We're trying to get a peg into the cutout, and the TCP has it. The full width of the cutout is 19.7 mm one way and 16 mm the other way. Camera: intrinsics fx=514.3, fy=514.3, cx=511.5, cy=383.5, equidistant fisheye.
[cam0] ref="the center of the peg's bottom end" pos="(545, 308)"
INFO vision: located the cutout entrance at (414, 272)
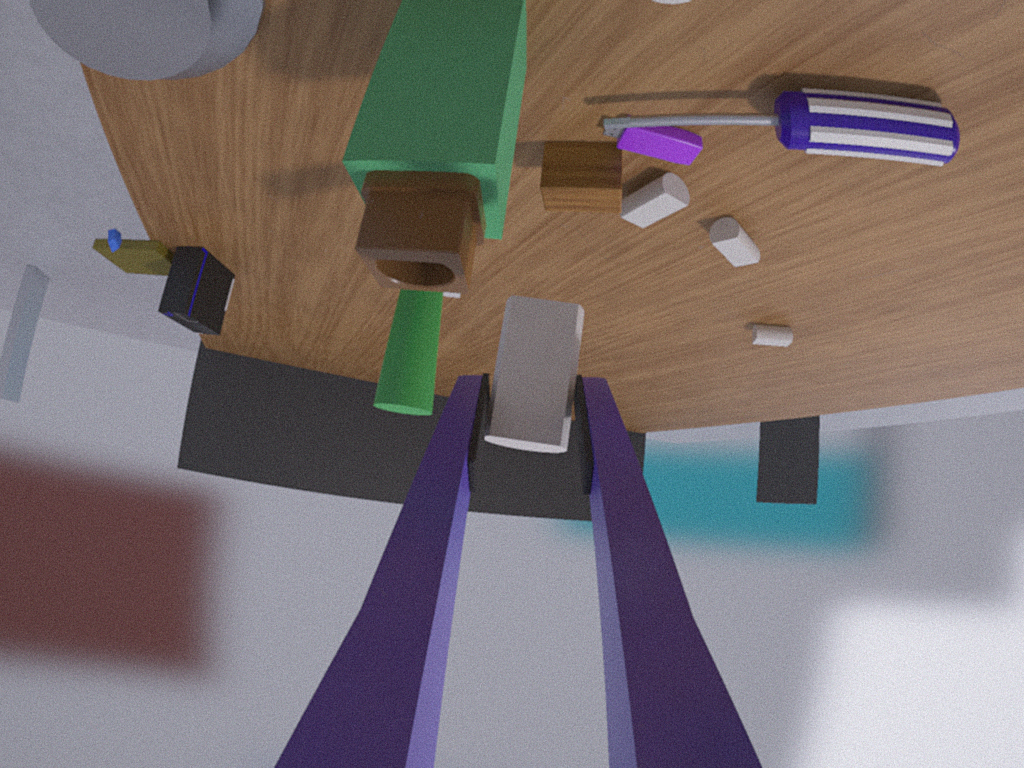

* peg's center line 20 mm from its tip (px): (532, 396)
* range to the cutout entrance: 13.0 cm
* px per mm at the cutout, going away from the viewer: 1.6
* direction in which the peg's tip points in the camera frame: [0.15, -0.96, 0.24]
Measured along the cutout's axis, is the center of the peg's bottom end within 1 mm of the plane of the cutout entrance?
no
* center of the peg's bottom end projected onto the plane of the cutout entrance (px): (549, 268)
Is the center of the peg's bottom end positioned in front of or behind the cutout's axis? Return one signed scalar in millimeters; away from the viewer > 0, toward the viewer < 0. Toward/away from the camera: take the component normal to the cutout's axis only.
-14
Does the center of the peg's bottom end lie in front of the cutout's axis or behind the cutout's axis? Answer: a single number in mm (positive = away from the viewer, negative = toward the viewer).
-14
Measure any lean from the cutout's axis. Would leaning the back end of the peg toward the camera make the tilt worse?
Yes
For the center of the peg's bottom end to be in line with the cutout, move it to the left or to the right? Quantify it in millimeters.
31 mm left
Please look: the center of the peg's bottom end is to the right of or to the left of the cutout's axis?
right
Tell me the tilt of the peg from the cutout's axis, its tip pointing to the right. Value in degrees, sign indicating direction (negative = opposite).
3
